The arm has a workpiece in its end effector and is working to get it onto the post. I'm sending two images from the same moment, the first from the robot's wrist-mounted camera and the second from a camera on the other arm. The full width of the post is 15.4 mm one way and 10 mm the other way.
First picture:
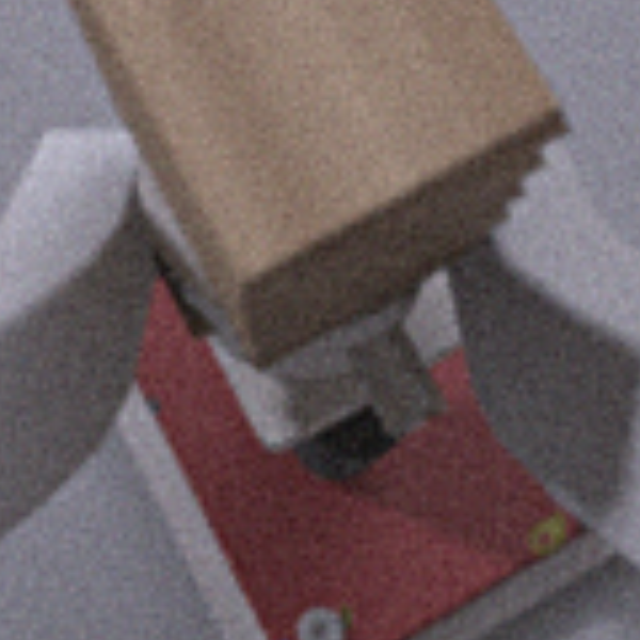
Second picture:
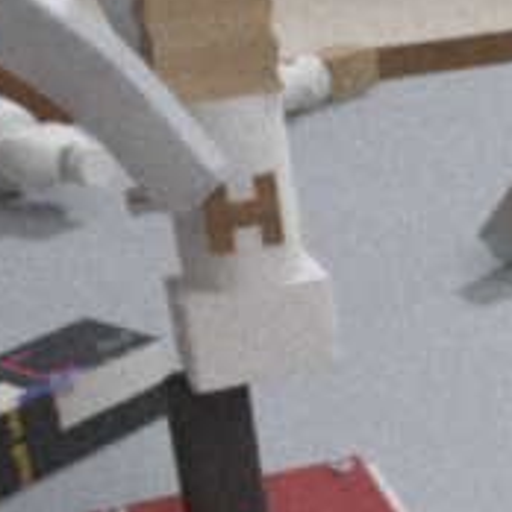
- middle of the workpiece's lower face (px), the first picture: (300, 280)
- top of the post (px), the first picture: (347, 376)
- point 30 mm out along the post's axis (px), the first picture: (381, 323)
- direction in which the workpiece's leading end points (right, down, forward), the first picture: [0.00, 0.32, 0.95]
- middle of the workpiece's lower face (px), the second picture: (258, 361)
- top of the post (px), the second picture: (204, 376)
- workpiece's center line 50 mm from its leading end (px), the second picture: (212, 79)
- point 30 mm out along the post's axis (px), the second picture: (177, 214)
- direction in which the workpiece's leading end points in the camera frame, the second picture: [0.09, 0.91, 0.40]
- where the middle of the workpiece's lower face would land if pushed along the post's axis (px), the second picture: (259, 366)
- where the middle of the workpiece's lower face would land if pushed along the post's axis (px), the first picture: (299, 281)
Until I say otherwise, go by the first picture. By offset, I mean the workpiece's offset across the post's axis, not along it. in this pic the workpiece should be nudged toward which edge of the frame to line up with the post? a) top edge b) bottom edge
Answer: b
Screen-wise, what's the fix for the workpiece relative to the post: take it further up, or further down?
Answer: Take it further down on the screen.
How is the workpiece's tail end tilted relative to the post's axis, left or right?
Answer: left
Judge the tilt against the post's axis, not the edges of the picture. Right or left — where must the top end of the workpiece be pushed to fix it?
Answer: It must be pushed to the right.
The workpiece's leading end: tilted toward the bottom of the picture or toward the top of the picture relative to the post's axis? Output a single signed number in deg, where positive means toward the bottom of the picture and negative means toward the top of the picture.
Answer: -2
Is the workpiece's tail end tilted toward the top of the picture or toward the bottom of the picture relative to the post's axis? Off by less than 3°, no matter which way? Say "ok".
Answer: ok
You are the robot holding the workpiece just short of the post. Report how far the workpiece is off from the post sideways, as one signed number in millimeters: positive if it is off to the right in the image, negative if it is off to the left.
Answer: -4.4 mm
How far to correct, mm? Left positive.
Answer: -4.4 mm
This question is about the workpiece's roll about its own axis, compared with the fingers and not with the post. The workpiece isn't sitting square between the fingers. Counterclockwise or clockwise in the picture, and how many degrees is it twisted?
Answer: Counterclockwise, 29°
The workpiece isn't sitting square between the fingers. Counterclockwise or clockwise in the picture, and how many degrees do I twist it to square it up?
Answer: Clockwise, 29°
